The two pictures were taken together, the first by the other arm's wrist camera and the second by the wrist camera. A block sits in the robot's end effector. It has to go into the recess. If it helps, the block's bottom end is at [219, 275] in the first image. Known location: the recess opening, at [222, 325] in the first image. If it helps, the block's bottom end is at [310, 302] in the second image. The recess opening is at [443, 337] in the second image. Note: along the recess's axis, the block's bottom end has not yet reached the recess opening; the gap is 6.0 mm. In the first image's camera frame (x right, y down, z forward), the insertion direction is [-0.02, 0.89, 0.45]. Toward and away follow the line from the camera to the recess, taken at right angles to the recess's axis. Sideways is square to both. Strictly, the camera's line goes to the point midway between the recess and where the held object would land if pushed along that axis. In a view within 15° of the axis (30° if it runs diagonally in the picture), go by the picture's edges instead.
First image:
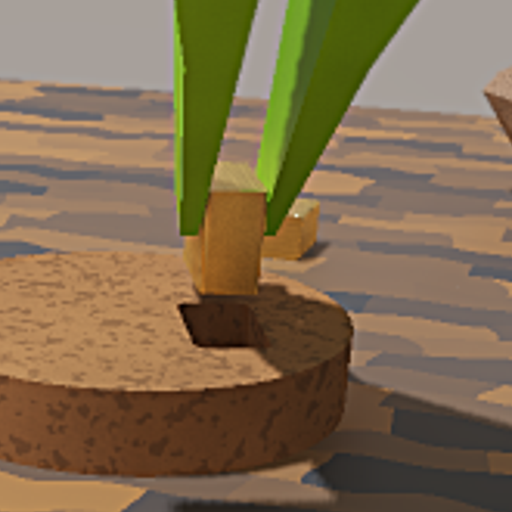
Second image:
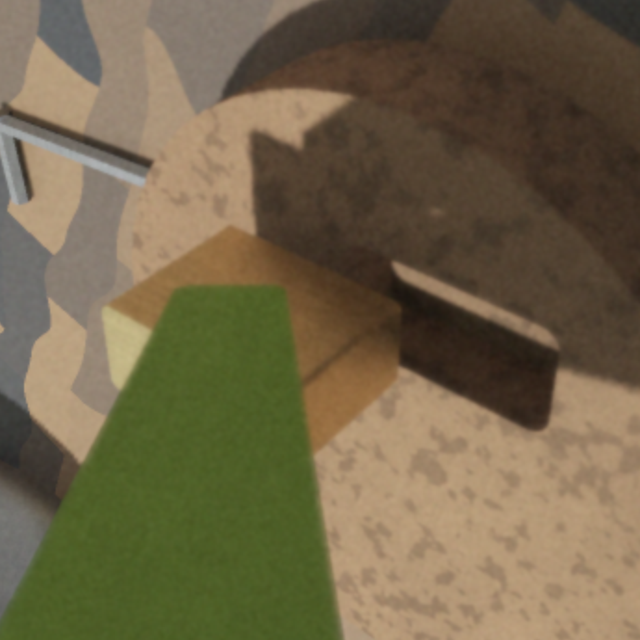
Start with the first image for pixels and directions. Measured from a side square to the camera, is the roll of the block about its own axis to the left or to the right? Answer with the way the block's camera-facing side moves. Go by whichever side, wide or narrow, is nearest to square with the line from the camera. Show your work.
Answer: Across its leading end, its midline runs from [190, 275] to [248, 276]
Square to the camera, that would run from [190, 273] to [248, 277]
So it's rolled about 10° to the right
Answer: right
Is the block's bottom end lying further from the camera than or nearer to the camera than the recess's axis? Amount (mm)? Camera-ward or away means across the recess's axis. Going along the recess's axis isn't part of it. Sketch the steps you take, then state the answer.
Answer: The first image: leading end at [219, 275], recess at [222, 325]
The second image: leading end at [310, 302], recess at [443, 337]
Let g be the gap along the axis, d the offset away from the first image's camera, and s the offset to the right in the first image
s ≈ -1.5 mm
In the first image it looks 10.7 mm out along the axis: 0.95 g + 0.3 d = 10.7
In the second image it looks -14.7 mm across the axis (down is positive): -0.93 d - 0.38 s = -14.7
Solving: g = 6.1 mm, d = 16.4 mm
Answer: 16.4 mm further
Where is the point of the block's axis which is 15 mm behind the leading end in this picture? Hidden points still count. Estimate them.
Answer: [225, 208]
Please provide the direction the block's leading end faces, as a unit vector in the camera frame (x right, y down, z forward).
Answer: [-0.04, 0.89, 0.46]
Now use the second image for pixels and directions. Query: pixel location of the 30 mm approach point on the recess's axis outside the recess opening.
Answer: [289, 478]
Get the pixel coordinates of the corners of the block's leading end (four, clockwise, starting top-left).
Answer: [226, 222], [401, 303], [397, 385], [231, 301]
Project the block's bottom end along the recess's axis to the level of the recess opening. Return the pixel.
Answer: [339, 279]
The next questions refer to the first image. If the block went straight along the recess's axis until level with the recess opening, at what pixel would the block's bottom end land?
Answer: [217, 302]
